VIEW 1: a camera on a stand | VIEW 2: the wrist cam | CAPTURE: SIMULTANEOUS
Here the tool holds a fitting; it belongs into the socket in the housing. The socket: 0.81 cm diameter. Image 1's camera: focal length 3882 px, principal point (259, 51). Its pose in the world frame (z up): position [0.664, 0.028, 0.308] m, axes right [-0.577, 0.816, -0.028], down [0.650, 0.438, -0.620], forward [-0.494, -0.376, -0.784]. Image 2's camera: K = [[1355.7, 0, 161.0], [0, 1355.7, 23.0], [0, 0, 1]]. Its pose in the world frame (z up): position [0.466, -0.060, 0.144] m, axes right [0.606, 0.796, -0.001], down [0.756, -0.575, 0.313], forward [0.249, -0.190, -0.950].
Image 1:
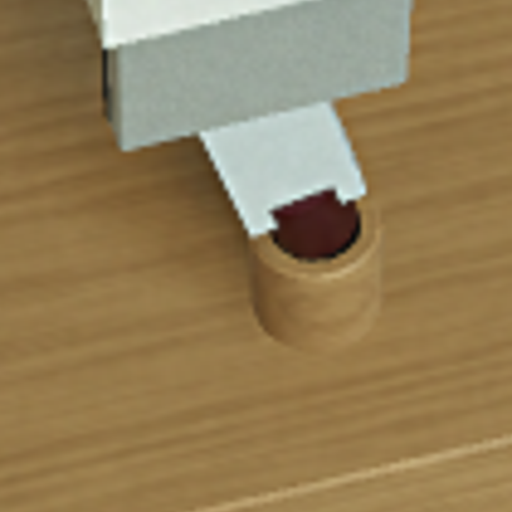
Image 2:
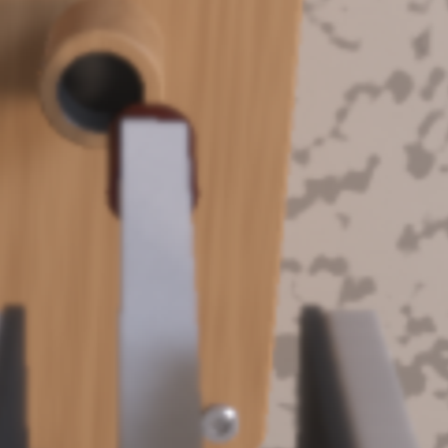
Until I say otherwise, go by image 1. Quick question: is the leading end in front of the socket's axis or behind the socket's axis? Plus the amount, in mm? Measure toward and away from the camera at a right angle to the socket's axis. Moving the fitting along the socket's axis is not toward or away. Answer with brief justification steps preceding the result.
Image 1: leading end at (315, 221), socket at (314, 223)
Image 2: leading end at (151, 136), socket at (100, 92)
Let g be the gap along the axis, d the offset away from image 1's camera, and s the offset to the right in image 1
s ≈ 0.1 mm
In image 1 it looks 0.2 mm out along the axis: 0.59 g + 0.81 d = 0.2
In image 2 it looks 4.9 mm across the axis (right is positive): -0.99 d + 0.16 s = 4.9
Solving: g = 7.1 mm, d = -4.9 mm
Answer: 4.9 mm in front

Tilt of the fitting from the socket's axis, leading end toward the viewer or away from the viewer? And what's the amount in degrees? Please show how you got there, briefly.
Leading end at (315, 221)
10 mm back along its center line: (288, 163)
If it were straight, that would be at (313, 152)
The difference has a component of 8.0 px toward the viewer
At about 9.39 px/mm, that's 8.0 / 9.39 = 0.9 mm
Its tail end leans asin(0.9 / 10) = 5° that way, so its leading end points away from the viewer
Answer: 5° away

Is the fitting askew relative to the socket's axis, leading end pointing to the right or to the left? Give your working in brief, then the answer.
Leading end at (315, 221)
10 mm back along its center line: (288, 163)
If it were straight, that would be at (313, 152)
The difference has a component of 25.7 px to the left
At about 11.72 px/mm, that's 25.7 / 11.72 = 2.2 mm
Its tail end leans asin(2.2 / 10) = 13° that way, so its leading end points to the right
Answer: right
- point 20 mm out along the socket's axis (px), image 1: (311, 86)
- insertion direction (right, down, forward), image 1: [0.03, 0.62, 0.78]
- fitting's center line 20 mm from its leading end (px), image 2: (154, 293)
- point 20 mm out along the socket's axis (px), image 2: (90, 183)
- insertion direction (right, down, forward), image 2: [0.00, -0.31, 0.95]
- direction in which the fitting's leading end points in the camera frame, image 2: [-0.02, -0.53, 0.85]
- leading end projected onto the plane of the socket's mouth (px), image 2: (151, 106)
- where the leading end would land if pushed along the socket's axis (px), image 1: (316, 268)
